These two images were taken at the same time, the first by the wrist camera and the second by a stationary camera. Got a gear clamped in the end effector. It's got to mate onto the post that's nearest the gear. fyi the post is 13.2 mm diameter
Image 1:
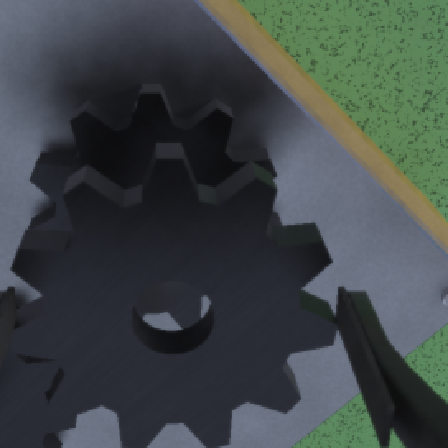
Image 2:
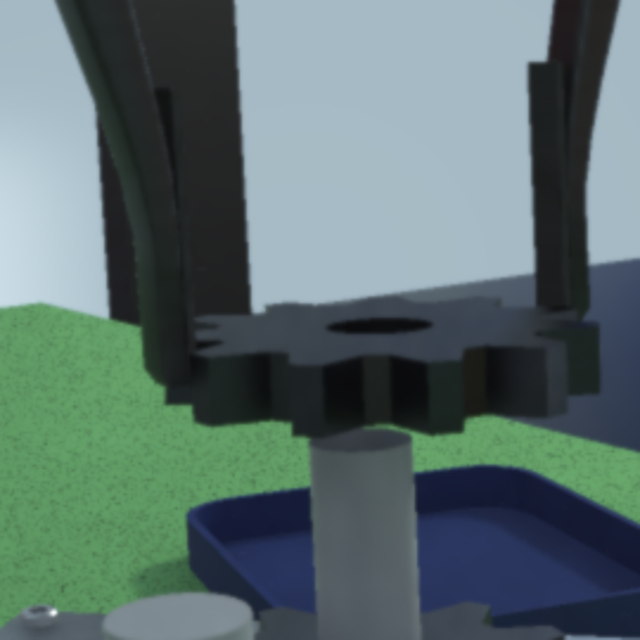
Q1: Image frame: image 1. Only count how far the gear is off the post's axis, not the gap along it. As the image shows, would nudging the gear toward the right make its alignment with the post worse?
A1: Yes
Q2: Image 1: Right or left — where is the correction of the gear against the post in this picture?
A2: Left
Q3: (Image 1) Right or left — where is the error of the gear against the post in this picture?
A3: Right
